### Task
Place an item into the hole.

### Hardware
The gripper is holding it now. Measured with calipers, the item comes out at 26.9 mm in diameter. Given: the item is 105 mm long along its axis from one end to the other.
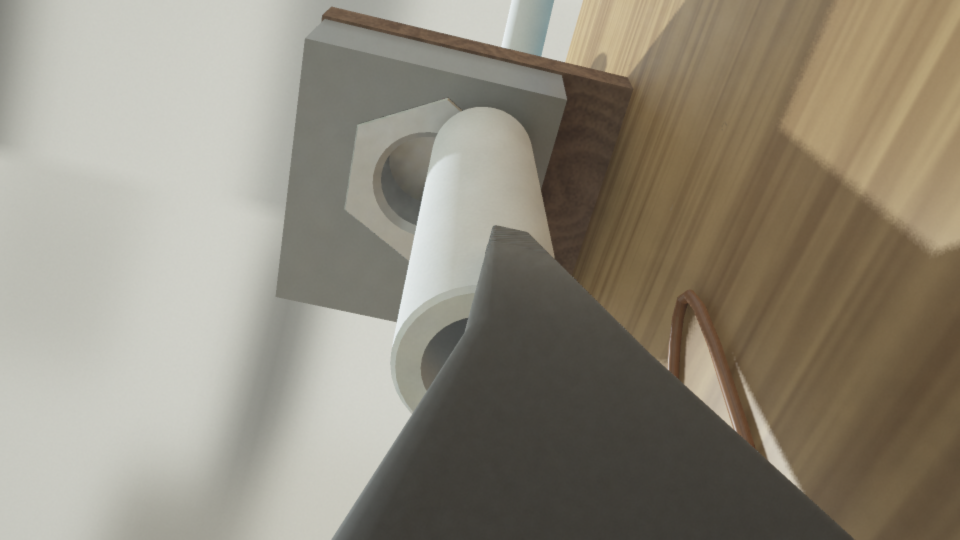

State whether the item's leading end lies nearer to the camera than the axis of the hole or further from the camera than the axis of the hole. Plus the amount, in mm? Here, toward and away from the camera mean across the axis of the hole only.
11.6 mm nearer
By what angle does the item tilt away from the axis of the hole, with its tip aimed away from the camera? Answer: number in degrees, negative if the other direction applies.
4
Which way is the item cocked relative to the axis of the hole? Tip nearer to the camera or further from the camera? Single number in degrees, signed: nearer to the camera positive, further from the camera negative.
-4
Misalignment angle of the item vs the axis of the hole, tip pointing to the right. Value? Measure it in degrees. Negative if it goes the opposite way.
-1
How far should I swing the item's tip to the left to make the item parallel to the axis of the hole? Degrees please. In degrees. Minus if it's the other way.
-1
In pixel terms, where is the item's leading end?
(482, 156)
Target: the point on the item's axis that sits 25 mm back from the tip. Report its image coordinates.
(482, 187)
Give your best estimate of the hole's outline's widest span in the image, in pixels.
99
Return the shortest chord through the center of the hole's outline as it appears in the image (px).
90
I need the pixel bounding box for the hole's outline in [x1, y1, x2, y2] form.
[380, 139, 478, 230]
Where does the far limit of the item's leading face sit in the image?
(474, 203)
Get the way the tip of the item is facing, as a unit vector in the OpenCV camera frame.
[0.01, -0.43, 0.90]
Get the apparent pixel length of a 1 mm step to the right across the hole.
3.6
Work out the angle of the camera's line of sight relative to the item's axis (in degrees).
17
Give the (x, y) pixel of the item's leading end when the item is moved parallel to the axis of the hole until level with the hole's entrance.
(482, 155)
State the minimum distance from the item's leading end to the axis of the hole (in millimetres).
17.4
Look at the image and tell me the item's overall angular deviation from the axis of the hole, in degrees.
4
